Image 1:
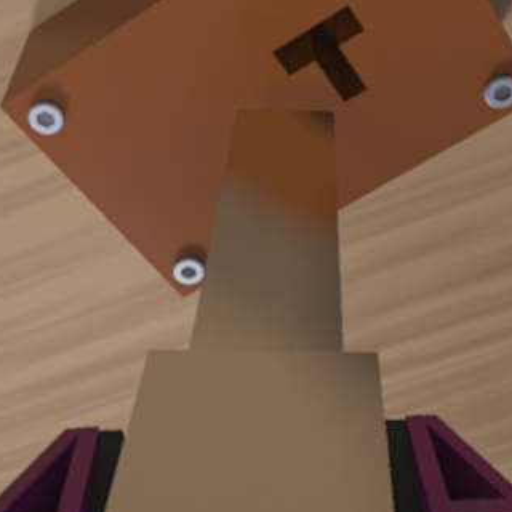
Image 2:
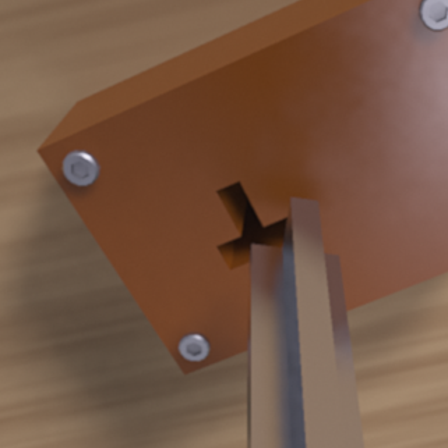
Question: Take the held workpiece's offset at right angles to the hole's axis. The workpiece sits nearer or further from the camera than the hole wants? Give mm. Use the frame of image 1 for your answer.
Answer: Further, 5.2 mm.

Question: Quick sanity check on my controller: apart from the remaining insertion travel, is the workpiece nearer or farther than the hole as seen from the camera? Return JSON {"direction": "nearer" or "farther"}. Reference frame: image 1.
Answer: {"direction": "farther"}

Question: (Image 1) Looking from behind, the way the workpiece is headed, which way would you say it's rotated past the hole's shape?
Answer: Clockwise.

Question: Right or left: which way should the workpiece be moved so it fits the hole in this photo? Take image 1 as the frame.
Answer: right

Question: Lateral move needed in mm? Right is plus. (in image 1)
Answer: 9.7 mm

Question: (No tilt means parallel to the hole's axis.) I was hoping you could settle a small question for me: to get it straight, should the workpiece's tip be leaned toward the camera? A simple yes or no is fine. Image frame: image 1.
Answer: Yes

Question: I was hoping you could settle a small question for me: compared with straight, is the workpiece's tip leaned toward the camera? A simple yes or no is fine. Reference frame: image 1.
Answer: No

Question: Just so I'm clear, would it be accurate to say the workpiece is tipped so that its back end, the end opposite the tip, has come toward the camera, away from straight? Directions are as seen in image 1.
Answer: Yes

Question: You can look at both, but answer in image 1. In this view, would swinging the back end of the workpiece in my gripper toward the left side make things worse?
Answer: Yes
